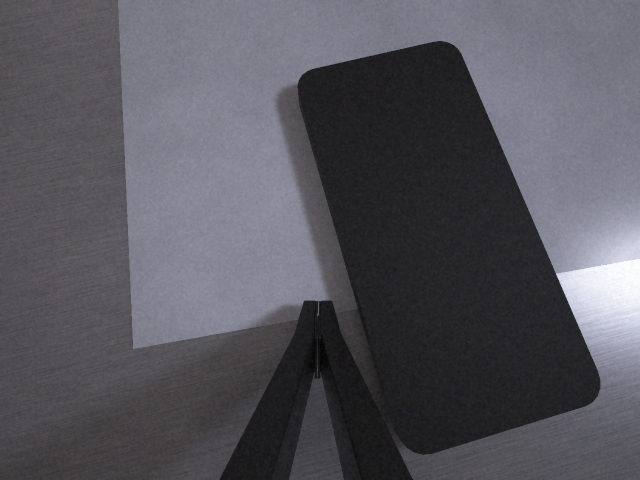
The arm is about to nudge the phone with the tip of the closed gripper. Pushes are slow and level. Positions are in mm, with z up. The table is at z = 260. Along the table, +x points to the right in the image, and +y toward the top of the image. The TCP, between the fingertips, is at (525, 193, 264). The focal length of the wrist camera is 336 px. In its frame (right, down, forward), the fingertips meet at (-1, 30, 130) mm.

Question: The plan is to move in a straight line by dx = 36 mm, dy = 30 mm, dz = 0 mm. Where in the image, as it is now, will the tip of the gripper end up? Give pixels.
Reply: (406, 241)

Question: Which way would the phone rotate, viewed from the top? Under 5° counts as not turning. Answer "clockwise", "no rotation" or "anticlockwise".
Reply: no rotation
